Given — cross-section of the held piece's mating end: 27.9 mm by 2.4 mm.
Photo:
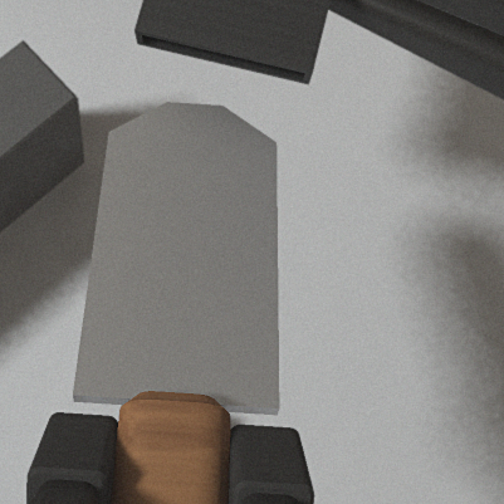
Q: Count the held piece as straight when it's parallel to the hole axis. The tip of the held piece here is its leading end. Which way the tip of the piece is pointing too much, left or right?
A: It points too much to the left.
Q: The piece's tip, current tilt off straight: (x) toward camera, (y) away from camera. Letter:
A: y
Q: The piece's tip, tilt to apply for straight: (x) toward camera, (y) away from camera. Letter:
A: x
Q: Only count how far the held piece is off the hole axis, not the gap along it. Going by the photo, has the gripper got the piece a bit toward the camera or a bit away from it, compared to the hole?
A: A bit toward the camera, 1.4 mm.
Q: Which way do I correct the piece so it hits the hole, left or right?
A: right
